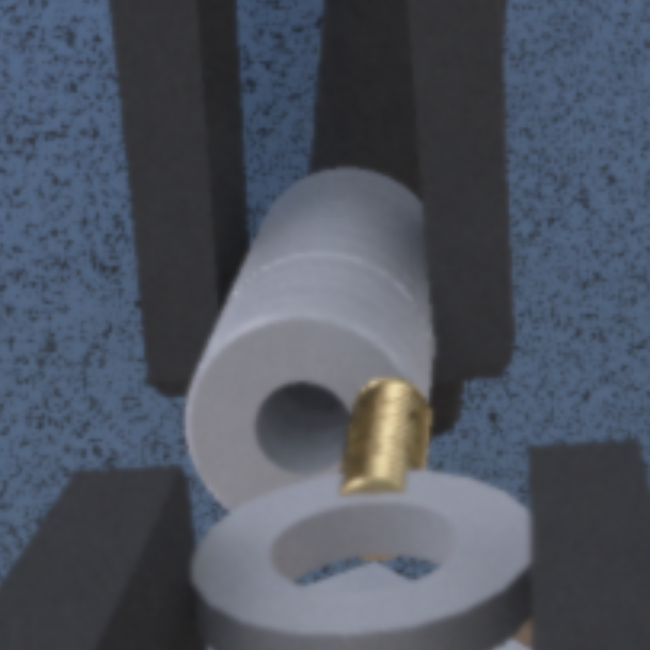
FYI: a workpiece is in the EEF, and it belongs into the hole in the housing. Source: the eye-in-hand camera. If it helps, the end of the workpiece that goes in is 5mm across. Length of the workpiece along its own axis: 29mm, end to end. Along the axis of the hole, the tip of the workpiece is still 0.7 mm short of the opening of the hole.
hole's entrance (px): (303, 428)
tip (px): (391, 412)
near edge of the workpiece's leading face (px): (399, 376)
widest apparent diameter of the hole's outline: 98 px
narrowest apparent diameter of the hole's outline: 92 px
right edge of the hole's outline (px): (351, 439)
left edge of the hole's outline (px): (255, 417)
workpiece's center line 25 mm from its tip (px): (359, 619)
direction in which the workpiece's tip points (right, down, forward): [0.07, -0.15, 0.99]
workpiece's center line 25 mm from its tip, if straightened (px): (359, 619)
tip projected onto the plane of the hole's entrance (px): (392, 408)

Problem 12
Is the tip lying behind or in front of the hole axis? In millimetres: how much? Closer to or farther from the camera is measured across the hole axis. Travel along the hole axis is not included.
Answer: in front, 2.6 mm

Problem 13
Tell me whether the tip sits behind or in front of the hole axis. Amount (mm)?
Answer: in front, 2.6 mm
